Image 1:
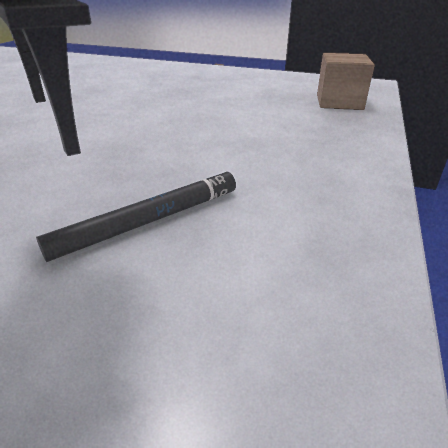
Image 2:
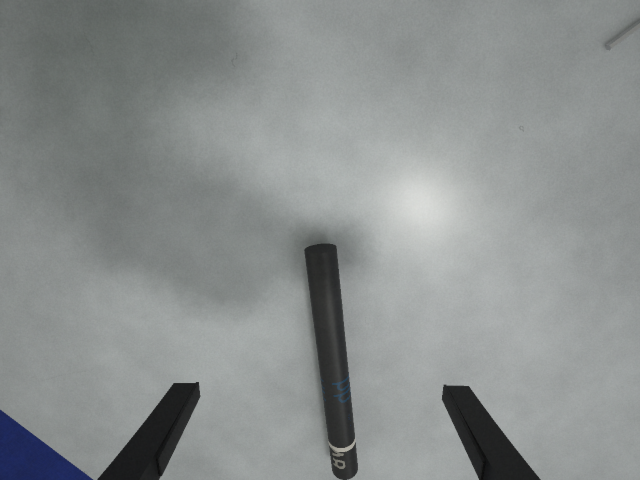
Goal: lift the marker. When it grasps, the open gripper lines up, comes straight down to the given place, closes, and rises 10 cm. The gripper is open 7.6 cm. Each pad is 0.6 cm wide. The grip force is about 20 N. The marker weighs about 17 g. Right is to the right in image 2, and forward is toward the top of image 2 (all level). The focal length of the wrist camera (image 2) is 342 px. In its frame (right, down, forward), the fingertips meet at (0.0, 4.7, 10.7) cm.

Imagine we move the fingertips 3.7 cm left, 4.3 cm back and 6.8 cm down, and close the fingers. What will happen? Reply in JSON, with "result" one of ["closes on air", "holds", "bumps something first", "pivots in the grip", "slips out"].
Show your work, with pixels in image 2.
Open fingertips: (182, 368) and (323, 369)
Their height above the table: 1.2 cm
Way in: a finger hits the marker at (333, 370).
Answer: {"result": "bumps something first"}

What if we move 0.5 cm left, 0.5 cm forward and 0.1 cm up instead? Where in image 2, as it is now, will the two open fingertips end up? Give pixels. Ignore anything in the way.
(181, 378) and (429, 381)

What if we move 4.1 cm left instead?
(68, 387) and (310, 390)
